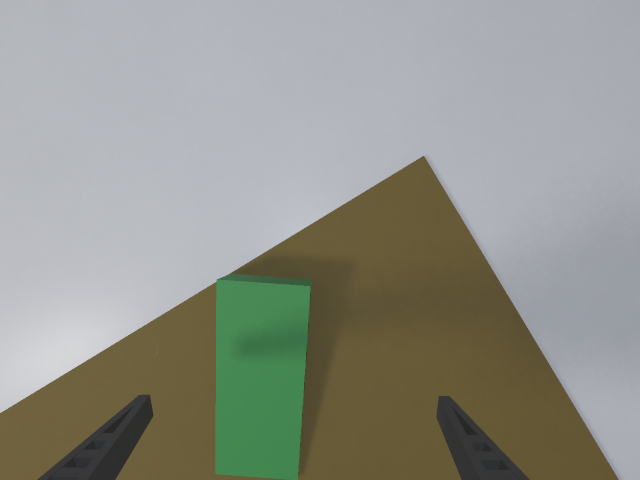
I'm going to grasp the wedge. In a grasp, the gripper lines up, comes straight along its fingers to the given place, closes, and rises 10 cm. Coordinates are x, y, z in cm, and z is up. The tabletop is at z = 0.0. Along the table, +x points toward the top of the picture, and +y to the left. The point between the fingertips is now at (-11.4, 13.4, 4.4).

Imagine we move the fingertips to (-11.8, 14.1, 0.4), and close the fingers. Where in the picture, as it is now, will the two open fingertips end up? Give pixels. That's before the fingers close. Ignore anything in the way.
(182, 369) and (395, 370)

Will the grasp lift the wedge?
Yes

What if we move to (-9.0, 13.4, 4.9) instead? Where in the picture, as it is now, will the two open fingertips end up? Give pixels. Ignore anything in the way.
(142, 345) and (443, 346)

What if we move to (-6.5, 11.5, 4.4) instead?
(204, 272) and (492, 272)
